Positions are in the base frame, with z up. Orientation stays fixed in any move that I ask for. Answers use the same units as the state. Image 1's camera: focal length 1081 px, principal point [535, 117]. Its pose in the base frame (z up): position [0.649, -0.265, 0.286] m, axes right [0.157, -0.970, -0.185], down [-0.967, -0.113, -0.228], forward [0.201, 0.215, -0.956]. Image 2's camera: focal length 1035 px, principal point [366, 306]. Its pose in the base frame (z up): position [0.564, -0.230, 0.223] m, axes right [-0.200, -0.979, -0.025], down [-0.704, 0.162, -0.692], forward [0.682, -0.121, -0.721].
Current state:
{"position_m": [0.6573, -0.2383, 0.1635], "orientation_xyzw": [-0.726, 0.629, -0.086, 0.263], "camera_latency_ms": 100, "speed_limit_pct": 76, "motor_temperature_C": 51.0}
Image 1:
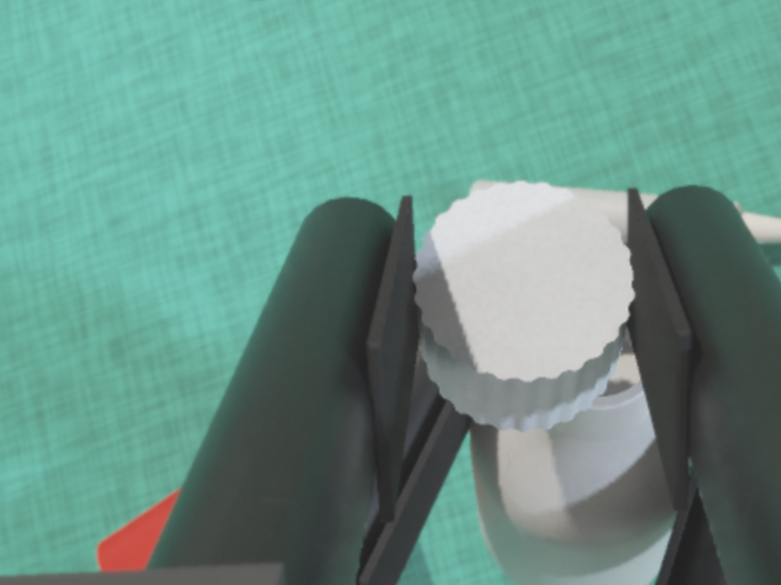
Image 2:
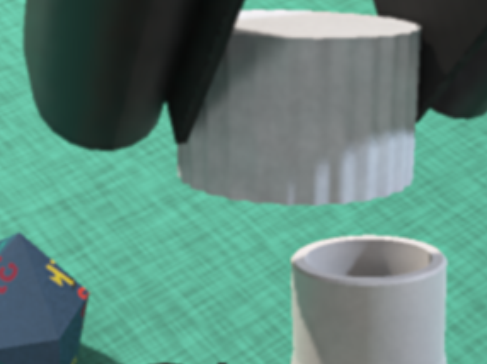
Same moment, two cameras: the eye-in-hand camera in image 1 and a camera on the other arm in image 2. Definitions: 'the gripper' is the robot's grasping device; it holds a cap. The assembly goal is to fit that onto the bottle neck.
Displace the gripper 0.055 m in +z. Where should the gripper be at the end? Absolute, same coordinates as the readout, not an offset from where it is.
[0.6573, -0.2383, 0.2185]
